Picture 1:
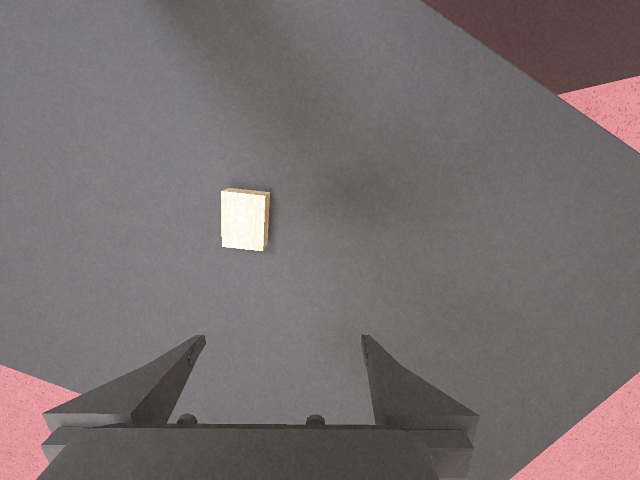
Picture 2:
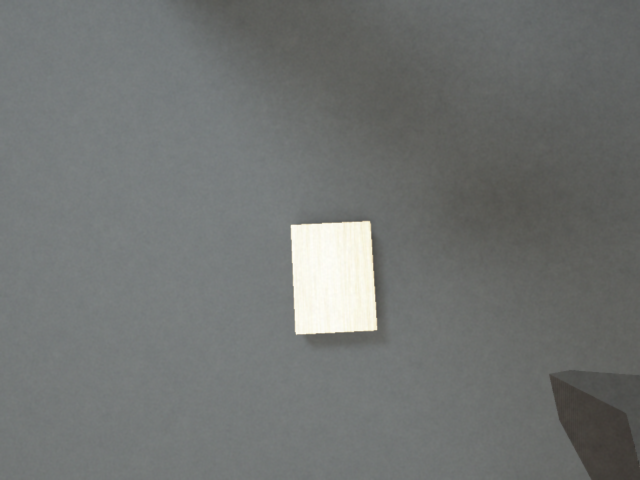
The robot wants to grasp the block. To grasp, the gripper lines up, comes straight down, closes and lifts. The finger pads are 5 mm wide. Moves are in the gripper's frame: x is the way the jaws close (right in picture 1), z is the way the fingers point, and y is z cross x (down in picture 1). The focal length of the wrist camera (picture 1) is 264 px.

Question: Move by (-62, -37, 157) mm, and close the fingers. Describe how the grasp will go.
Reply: It's held firmly, and lifts cleanly.

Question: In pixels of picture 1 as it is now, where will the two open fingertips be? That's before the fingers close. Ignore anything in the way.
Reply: (205, 199) and (277, 198)

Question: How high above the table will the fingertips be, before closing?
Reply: 7 mm
